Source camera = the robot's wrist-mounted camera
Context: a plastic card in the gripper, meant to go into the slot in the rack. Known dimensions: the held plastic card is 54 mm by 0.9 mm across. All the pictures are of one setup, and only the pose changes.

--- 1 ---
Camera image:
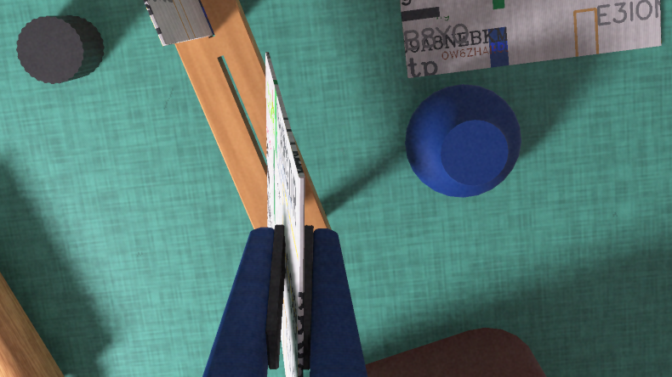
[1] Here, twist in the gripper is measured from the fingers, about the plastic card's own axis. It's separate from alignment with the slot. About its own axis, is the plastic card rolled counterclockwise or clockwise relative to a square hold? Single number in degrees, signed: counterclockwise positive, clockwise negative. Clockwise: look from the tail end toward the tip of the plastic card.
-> 0
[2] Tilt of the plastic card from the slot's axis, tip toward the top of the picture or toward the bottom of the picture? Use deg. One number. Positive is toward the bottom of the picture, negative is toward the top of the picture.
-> -8
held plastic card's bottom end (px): [268, 145]
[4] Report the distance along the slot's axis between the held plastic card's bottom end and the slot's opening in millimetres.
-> Unclear from nearly end-on: about 0 to 13 mm. A look from the side would settle it.

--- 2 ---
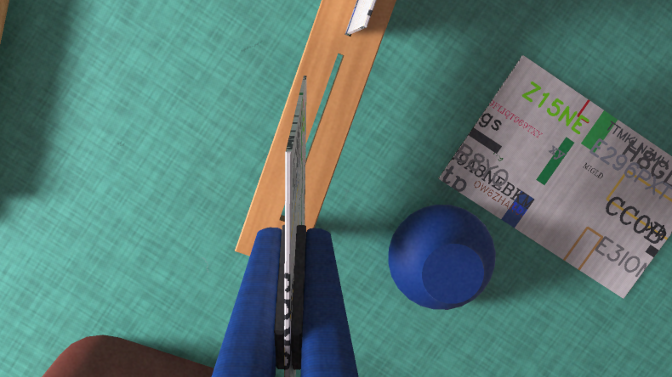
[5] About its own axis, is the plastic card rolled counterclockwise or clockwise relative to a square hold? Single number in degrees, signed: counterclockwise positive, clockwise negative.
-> 0
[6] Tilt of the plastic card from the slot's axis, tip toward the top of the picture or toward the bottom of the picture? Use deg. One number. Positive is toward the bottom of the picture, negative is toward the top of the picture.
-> -5
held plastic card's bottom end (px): [303, 168]
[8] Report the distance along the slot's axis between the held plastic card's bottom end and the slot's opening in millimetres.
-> Unclear from nearly end-on: about 0 to 19 mm. A look from the side would settle it.

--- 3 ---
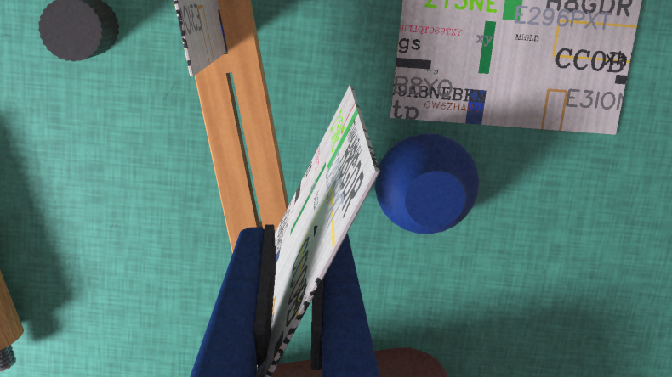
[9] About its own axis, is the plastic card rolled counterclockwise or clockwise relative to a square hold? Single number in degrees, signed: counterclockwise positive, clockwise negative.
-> -25
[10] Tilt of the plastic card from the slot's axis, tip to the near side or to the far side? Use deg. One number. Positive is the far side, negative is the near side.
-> 1
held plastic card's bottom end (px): [309, 168]
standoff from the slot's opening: 23 mm

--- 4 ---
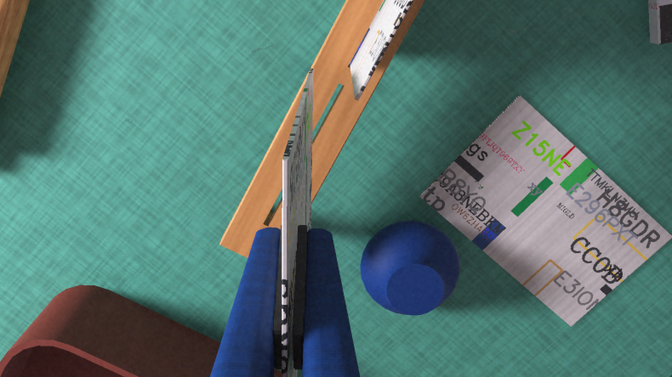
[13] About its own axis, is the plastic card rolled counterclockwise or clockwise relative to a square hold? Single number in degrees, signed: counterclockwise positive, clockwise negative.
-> 0
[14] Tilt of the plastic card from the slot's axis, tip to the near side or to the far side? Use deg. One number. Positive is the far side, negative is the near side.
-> 0
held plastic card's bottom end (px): [310, 161]
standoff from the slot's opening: 25 mm

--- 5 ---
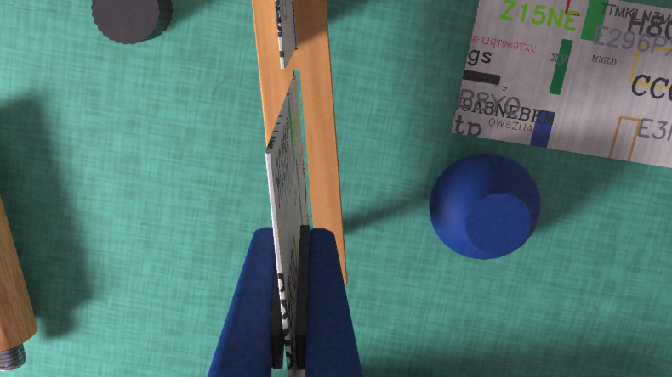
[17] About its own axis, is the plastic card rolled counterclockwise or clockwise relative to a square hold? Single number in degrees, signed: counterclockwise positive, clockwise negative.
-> 6
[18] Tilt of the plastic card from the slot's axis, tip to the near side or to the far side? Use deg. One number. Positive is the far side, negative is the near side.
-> 0
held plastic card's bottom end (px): [302, 168]
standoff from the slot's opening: 9 mm

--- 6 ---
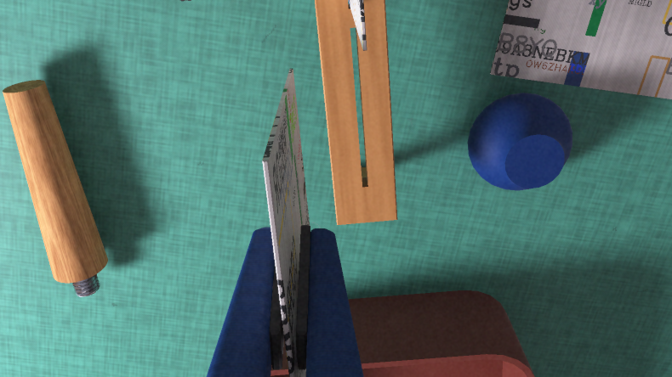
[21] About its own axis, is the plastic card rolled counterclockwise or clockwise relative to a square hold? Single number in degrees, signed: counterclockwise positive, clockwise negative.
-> 6
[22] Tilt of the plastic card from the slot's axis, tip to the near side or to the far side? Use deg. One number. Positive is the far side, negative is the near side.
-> 8
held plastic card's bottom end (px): [301, 160]
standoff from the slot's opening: 26 mm

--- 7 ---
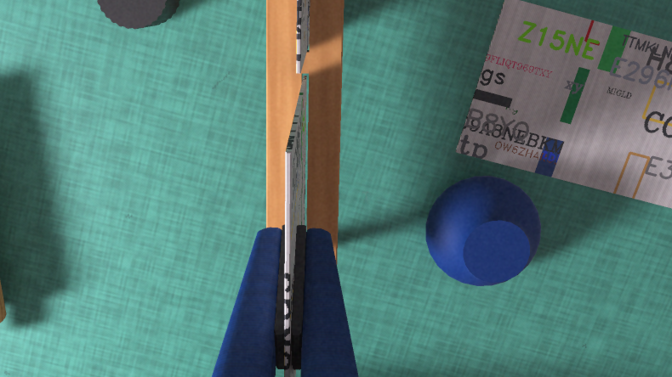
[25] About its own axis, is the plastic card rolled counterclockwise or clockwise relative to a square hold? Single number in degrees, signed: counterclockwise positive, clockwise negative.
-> 0
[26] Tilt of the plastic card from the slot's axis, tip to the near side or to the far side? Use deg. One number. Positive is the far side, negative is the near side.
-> 0
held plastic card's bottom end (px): [303, 168]
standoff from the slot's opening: 0 mm

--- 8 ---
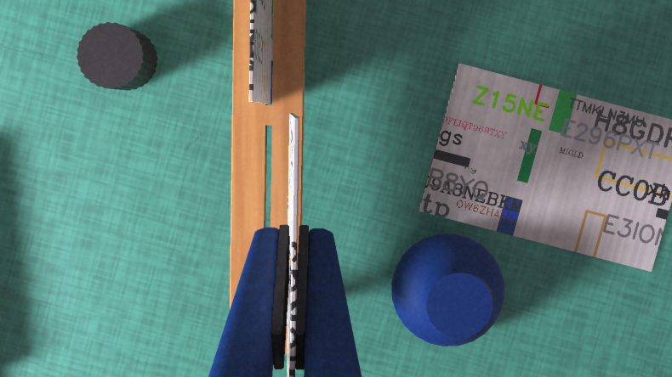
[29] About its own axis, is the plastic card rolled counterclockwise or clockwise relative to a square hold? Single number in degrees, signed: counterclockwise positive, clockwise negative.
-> 0
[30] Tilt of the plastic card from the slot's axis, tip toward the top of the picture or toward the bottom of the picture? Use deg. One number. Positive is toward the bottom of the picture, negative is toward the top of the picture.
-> 0
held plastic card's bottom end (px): [289, 206]
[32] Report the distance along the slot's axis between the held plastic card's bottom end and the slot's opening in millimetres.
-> Unclear from nearly end-on: about 0 to 11 mm. A look from the side would settle it.
